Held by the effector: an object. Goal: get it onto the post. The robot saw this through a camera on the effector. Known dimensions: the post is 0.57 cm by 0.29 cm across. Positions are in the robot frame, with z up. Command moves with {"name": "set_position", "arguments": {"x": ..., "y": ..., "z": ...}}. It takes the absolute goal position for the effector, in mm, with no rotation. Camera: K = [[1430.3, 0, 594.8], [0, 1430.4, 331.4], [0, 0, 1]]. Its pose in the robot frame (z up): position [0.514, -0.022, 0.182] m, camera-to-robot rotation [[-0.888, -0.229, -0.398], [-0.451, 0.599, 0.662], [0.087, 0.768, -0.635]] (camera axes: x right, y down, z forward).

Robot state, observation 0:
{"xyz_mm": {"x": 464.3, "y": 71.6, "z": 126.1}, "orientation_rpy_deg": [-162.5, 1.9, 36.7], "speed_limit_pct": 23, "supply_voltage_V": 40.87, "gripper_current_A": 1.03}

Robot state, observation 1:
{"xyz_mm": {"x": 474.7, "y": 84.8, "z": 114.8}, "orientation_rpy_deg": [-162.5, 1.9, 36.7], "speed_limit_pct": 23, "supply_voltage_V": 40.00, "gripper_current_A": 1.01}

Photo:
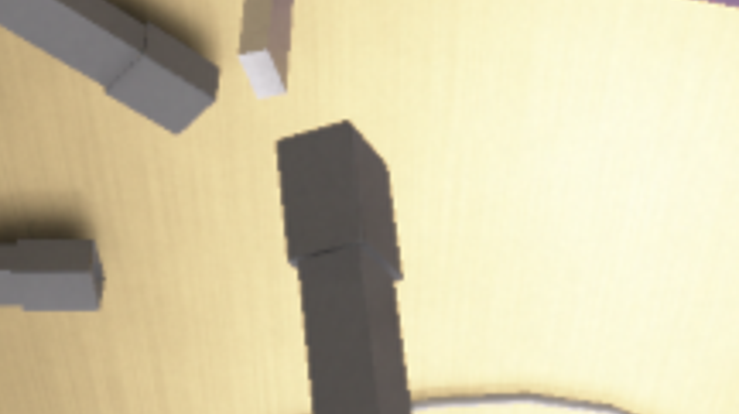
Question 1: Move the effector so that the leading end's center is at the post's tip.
{"name": "set_position", "arguments": {"x": 483.4, "y": 80.8, "z": 111.3}}
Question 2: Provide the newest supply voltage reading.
40.00 V
